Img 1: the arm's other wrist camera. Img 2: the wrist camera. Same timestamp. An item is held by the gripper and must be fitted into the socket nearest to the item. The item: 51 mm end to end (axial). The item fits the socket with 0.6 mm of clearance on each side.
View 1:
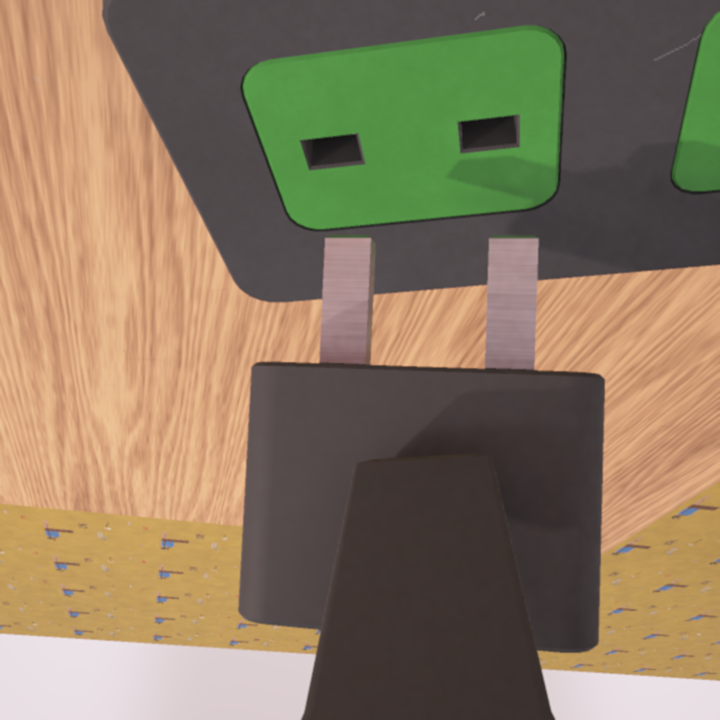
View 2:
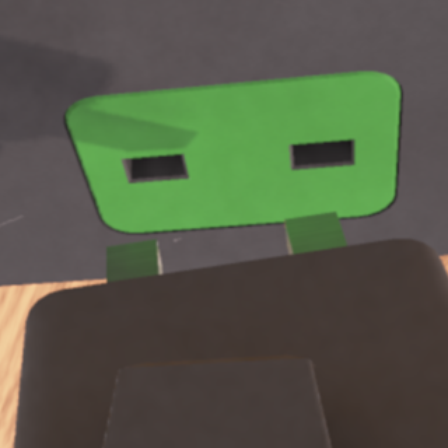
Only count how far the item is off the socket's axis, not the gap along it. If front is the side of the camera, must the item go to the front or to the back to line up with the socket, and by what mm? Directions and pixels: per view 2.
To the back, 3.7 mm.
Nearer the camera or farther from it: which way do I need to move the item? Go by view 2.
Farther from it.
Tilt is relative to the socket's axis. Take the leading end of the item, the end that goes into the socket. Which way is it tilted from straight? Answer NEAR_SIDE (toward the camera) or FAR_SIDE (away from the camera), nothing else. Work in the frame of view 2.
FAR_SIDE
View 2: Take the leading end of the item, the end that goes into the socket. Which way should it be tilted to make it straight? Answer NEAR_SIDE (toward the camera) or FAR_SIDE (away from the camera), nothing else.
NEAR_SIDE
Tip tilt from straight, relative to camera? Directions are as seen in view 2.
27° away from the camera.
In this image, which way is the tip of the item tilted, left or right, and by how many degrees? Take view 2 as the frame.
Left, 4 degrees
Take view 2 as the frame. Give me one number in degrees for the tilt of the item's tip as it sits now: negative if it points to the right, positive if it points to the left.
+4°
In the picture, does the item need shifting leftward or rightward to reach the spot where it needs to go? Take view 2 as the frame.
It needs shifting rightward.
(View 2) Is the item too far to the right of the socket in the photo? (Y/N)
N
